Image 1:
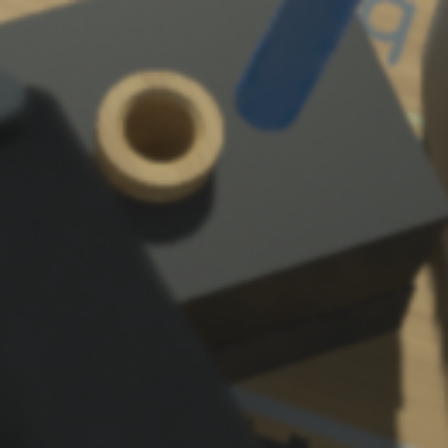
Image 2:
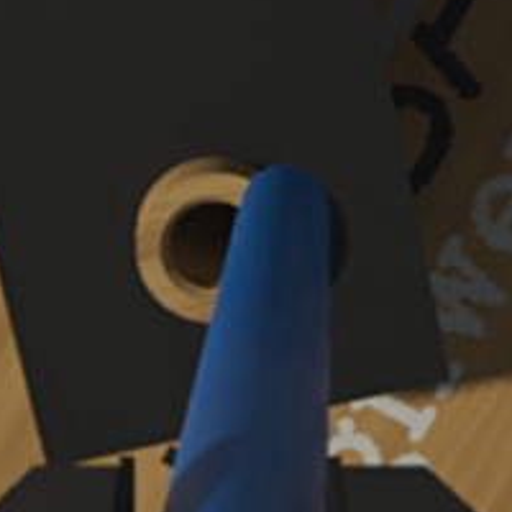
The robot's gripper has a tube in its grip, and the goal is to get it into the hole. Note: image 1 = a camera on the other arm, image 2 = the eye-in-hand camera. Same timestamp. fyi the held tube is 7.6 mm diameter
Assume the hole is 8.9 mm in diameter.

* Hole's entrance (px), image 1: [160, 127]
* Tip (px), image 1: [265, 103]
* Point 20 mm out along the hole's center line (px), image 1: [183, 47]
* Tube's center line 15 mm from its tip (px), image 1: [306, 28]
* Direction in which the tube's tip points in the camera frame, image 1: [-0.22, 0.56, 0.80]
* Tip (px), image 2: [284, 208]
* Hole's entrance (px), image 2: [215, 248]
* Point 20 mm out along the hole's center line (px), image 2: [222, 332]
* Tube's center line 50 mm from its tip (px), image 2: [265, 364]
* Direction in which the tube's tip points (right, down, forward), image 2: [0.05, -0.02, 1.00]
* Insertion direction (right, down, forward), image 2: [-0.04, -0.17, 0.98]
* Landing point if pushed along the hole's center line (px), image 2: [273, 154]
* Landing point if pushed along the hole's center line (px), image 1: [244, 161]
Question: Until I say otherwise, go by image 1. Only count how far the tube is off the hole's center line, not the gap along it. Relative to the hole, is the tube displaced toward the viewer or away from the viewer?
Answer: Toward the viewer
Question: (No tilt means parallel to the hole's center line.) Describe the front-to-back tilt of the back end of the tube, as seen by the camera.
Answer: Leaning away from the camera
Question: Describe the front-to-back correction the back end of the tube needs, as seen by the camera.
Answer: Leaning toward the camera
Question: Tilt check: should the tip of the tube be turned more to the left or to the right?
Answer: right
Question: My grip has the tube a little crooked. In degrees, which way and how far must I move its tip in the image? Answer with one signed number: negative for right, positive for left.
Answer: -5.5°
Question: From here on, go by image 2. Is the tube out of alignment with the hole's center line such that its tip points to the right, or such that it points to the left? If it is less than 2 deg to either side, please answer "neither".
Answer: Right
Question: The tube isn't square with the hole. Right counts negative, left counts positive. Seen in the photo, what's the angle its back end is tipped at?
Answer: 4.0°
